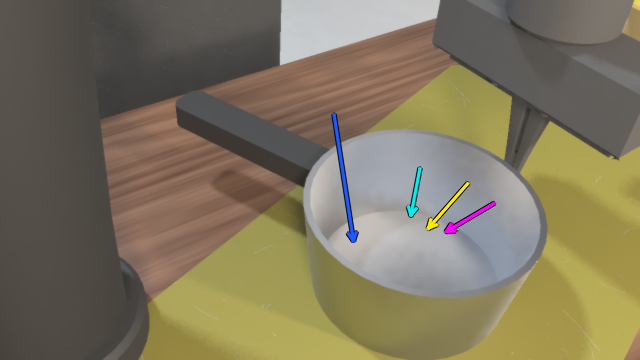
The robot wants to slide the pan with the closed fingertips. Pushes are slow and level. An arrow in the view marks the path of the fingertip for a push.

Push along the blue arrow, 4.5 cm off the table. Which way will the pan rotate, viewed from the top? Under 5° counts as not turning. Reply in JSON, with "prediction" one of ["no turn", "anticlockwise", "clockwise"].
{"prediction": "anticlockwise"}

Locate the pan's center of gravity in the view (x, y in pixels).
(402, 244)
